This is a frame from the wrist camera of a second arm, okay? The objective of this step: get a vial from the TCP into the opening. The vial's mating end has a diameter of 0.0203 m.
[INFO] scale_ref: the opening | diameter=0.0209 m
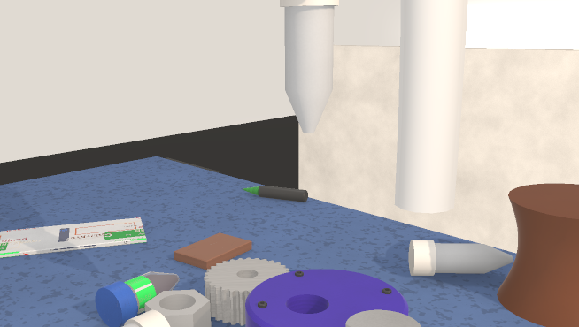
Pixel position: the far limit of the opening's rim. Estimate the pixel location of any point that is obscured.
(307, 294)
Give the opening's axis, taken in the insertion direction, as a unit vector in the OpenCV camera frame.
[0.02, 0.95, 0.30]
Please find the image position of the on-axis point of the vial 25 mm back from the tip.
(308, 73)
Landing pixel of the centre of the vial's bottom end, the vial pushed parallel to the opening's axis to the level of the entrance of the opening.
(307, 303)
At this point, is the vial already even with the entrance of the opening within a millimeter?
No
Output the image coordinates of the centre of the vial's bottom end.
(308, 131)
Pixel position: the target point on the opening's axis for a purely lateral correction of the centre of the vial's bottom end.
(308, 131)
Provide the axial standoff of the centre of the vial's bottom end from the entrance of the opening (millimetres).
83
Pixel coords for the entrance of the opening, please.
(307, 303)
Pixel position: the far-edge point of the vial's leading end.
(308, 130)
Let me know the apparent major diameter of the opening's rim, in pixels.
44
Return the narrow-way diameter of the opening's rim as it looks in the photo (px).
19
